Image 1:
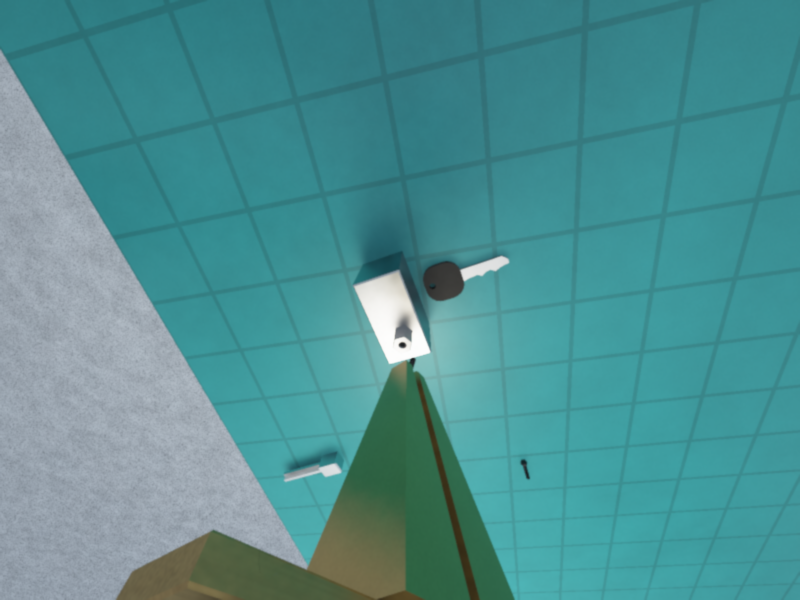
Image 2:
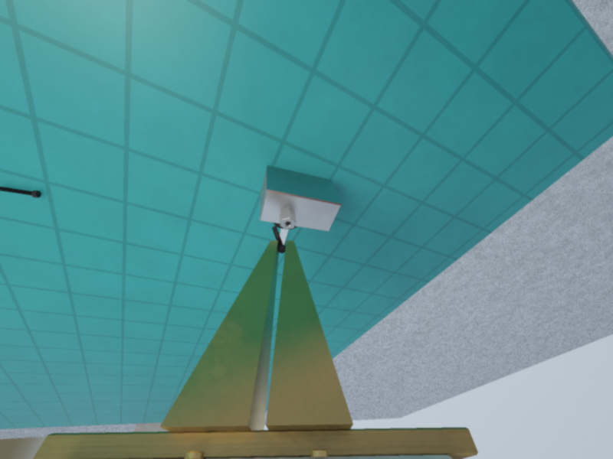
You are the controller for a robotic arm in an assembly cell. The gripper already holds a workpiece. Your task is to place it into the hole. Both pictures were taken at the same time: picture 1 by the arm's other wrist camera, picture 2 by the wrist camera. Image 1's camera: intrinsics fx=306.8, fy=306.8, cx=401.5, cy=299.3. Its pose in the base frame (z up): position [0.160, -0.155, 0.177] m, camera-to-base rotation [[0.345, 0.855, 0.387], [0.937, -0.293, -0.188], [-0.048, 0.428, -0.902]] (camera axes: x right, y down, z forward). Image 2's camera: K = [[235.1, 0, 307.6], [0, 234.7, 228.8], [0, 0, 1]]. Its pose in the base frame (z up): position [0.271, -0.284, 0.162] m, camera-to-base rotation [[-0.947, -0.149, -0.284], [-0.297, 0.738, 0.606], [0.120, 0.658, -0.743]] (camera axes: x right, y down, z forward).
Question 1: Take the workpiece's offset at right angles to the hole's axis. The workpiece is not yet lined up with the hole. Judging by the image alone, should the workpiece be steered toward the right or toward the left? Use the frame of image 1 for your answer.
Toward the left
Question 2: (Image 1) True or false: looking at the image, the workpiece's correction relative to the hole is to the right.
False
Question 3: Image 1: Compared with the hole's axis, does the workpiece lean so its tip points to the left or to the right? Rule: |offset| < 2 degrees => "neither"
right
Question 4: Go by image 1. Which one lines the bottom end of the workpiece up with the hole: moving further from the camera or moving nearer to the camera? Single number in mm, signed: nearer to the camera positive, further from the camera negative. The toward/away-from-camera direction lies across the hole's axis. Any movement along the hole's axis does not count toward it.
6.7
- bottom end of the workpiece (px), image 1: [413, 359]
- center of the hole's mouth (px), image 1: [402, 345]
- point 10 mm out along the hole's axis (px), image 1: [401, 357]
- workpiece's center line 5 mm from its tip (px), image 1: [411, 363]
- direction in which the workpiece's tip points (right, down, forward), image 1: [0.18, -0.25, 0.95]
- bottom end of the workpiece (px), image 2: [274, 227]
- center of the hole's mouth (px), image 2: [288, 224]
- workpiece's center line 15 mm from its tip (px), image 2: [280, 243]
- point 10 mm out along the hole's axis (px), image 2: [289, 234]
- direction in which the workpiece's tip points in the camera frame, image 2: [-0.34, -0.63, 0.70]
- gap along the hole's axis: 2.3 mm
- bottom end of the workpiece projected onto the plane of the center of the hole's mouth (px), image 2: [274, 225]
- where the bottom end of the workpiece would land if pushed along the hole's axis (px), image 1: [413, 356]
